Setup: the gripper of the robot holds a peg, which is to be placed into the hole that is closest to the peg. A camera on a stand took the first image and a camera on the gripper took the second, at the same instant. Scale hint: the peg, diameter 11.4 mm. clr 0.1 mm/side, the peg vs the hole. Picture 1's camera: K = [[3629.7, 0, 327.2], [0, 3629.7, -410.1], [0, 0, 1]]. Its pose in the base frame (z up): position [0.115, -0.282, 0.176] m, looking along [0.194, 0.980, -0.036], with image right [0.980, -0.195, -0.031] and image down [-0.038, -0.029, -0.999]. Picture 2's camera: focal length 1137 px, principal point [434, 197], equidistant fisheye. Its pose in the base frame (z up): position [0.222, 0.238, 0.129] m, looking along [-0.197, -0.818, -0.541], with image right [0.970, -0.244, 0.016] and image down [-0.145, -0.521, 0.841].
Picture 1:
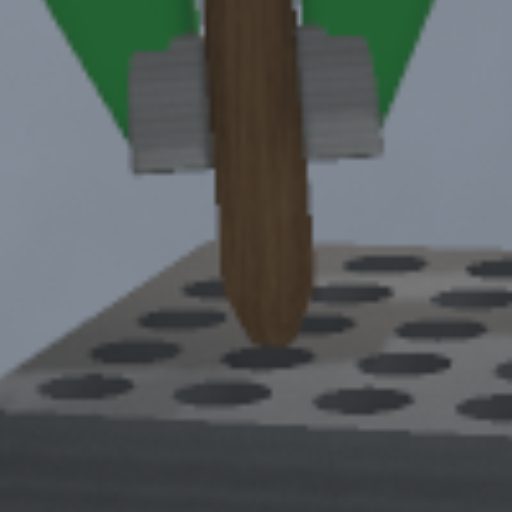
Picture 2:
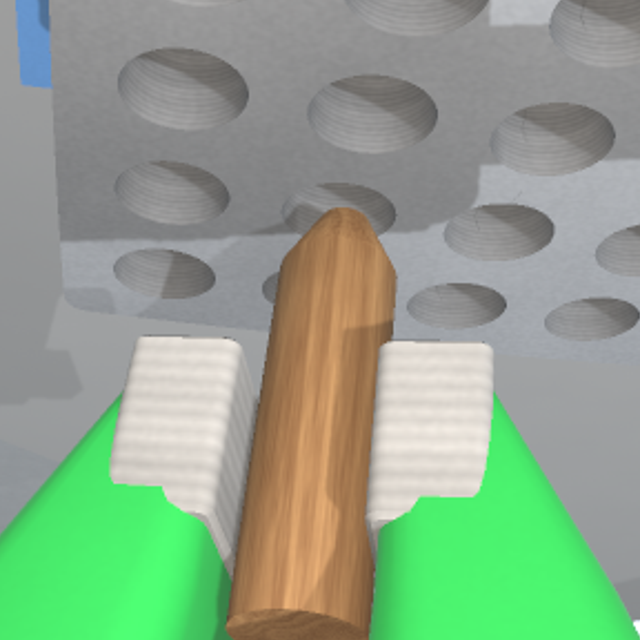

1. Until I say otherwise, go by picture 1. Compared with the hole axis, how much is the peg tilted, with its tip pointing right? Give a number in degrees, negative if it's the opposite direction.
+2

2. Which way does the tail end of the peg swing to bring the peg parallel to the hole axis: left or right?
Right

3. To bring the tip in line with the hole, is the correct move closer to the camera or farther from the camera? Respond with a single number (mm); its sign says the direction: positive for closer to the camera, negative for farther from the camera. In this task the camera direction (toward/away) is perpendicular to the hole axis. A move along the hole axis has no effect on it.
+1

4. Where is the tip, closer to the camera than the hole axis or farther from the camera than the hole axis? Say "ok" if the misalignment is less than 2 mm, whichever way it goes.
ok

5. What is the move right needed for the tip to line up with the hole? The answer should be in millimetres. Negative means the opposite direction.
-1

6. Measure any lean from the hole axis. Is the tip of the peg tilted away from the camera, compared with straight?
No
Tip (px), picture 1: [273, 344]
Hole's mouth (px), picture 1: [267, 358]
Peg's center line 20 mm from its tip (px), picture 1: [261, 177]
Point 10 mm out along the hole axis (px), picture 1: [265, 275]
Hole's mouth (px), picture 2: [338, 214]
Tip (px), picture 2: [344, 224]
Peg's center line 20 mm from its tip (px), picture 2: [324, 391]
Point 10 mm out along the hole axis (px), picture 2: [335, 302]
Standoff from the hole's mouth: 1 mm
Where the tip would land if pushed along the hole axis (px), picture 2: [345, 211]
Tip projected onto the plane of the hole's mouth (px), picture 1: [273, 356]

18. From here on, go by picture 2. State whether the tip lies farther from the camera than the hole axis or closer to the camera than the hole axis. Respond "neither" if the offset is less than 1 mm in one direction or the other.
neither

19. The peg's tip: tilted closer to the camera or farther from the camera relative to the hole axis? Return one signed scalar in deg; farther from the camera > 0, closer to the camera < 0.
+10

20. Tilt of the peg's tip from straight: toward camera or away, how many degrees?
Away, 10°

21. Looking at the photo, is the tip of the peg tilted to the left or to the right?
To the right.

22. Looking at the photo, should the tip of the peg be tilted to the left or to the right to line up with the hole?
To the left.
